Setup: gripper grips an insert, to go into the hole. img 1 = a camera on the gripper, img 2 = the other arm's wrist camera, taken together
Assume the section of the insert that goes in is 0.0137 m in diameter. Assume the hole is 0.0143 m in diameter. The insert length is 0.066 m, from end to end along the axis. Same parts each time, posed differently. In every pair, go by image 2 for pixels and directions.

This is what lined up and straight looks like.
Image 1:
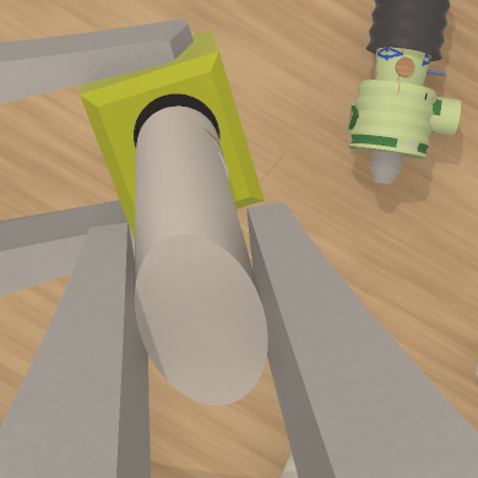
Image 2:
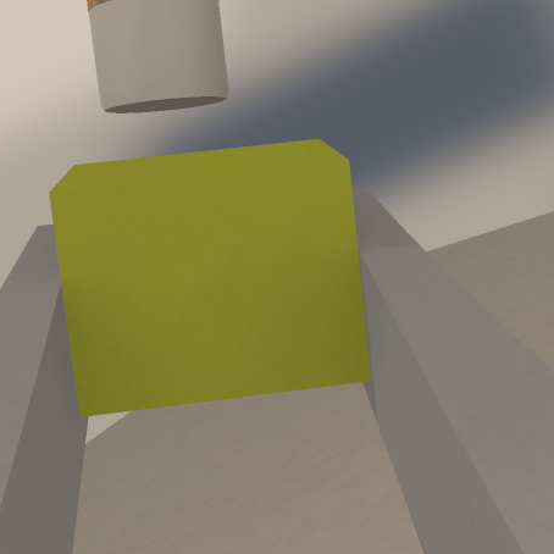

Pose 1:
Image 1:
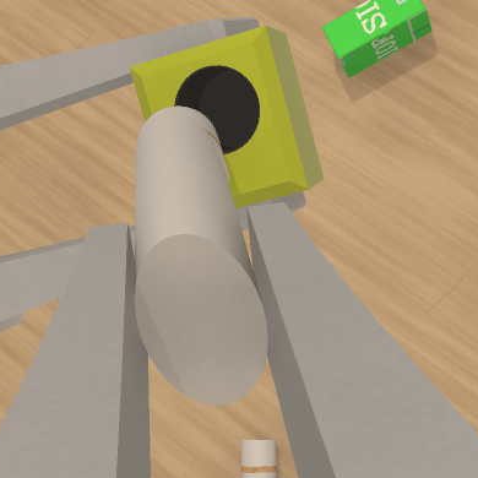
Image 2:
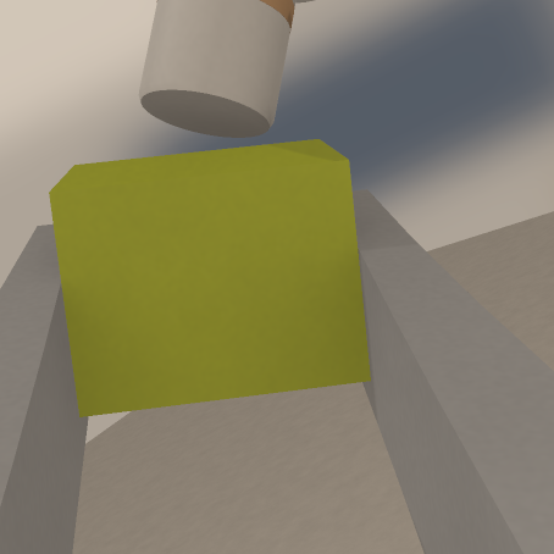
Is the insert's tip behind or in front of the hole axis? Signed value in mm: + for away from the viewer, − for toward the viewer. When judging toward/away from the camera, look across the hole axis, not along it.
-7

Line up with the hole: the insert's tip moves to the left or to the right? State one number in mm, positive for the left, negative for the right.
4

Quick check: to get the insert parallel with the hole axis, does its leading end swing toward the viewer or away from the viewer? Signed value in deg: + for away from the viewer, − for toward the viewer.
14

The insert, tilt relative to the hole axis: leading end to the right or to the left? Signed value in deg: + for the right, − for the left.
-17
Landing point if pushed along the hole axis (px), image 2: x=209, y=152

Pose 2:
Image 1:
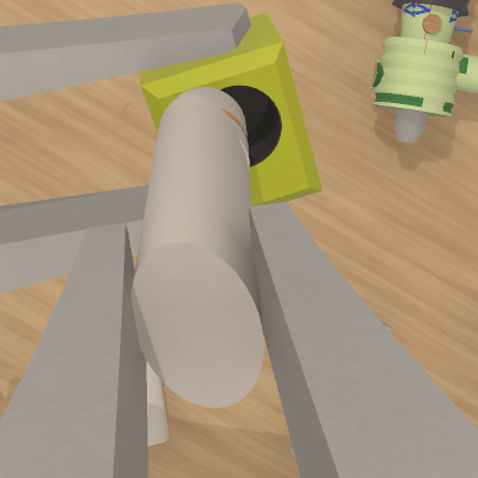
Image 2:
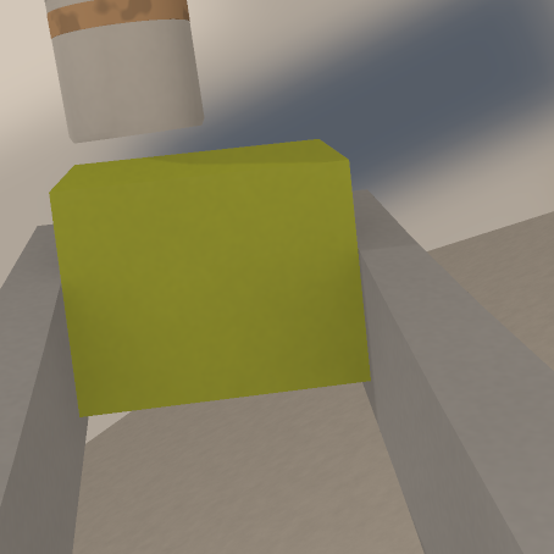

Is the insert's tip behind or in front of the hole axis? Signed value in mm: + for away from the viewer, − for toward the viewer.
-5

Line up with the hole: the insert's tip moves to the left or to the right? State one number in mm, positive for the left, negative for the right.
-3

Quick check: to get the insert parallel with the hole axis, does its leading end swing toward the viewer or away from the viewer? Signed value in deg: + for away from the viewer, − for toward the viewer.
-4

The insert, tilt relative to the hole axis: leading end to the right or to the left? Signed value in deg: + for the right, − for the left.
2
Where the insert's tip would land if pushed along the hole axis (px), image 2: x=141, y=160

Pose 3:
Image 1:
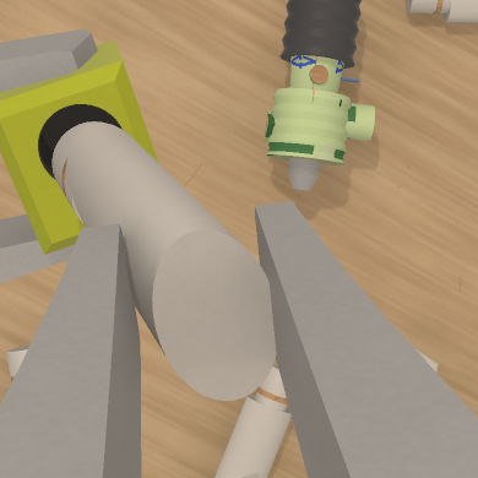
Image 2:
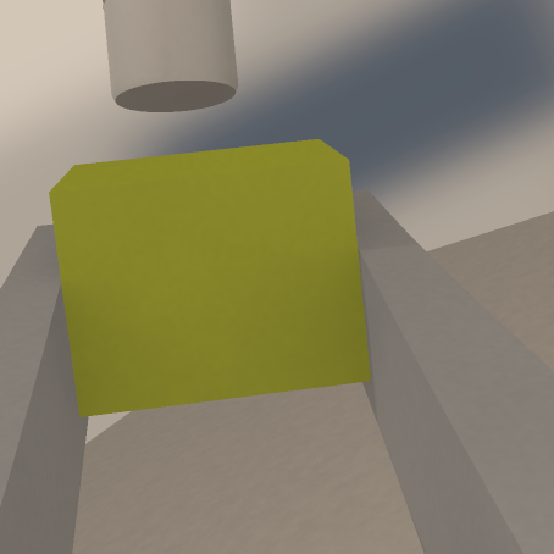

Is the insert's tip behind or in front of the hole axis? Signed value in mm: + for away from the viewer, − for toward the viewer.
1

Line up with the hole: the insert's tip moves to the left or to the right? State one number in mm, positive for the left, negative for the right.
1

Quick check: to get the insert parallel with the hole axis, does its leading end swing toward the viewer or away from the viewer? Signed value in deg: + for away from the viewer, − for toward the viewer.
9

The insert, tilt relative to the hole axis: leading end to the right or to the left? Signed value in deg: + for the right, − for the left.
-2
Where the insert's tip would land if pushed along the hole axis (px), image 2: x=183, y=158
